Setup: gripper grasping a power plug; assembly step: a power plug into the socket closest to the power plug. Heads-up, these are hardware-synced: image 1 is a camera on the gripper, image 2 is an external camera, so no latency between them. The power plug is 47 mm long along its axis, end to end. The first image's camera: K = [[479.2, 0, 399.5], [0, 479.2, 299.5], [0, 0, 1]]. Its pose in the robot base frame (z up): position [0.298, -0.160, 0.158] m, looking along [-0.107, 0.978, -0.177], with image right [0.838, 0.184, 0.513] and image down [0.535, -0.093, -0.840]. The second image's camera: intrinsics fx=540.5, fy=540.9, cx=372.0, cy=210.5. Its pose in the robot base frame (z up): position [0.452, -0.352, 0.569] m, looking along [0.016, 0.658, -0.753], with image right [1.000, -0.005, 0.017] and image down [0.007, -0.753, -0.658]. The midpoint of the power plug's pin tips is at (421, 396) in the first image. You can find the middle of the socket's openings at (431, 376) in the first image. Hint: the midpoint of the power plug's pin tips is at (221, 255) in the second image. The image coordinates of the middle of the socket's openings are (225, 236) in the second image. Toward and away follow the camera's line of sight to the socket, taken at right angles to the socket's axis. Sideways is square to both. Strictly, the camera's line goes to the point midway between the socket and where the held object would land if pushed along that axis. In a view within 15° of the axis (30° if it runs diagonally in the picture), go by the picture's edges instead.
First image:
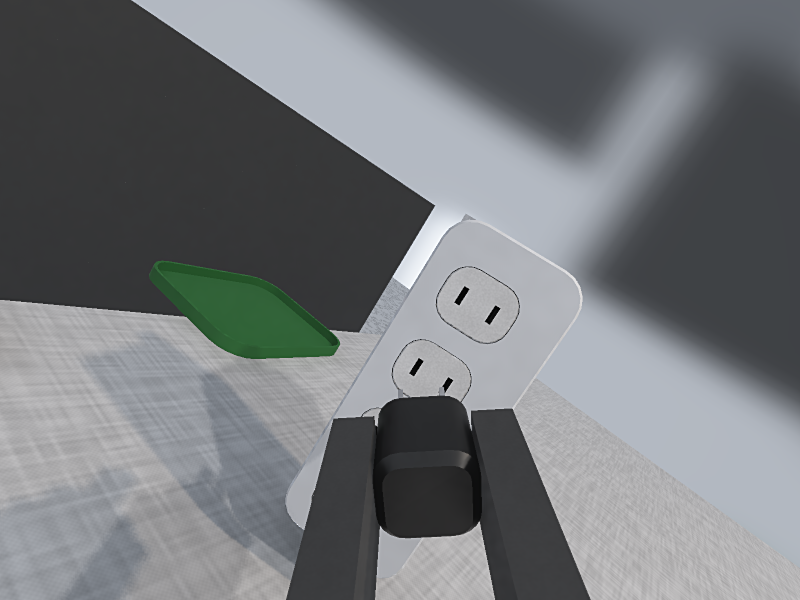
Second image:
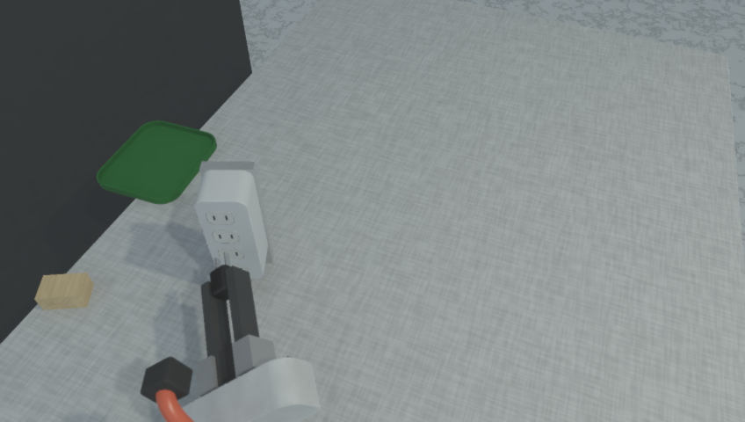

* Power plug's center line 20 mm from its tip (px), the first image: (423, 433)
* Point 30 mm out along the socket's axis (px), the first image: (419, 401)
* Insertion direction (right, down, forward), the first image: [0.18, -0.09, 0.98]
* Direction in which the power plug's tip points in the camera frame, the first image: [0.01, -0.31, 0.95]
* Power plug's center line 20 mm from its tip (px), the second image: (223, 271)
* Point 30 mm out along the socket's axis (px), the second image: (220, 259)
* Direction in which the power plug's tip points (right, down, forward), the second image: [-0.26, -0.79, 0.56]
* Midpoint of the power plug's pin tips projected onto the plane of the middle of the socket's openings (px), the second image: (225, 236)
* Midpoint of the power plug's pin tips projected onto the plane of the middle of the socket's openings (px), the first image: (431, 376)

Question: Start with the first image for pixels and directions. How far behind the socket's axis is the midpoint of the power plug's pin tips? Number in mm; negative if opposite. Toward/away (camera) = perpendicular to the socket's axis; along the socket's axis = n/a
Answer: 0.0

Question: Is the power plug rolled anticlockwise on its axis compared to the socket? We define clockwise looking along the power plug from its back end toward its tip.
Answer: Yes

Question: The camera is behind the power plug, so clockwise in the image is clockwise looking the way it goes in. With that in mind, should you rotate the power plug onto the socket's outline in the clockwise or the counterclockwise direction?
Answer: Rotate it in the clockwise direction.

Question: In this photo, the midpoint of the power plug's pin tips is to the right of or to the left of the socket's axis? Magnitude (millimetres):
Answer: 0.0 mm

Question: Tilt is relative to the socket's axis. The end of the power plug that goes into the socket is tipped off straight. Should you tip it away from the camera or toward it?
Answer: away

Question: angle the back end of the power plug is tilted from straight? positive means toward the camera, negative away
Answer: -7°

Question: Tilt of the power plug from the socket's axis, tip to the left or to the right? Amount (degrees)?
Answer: 14° left

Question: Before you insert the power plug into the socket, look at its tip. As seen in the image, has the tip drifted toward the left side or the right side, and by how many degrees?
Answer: The left side, 14 degrees
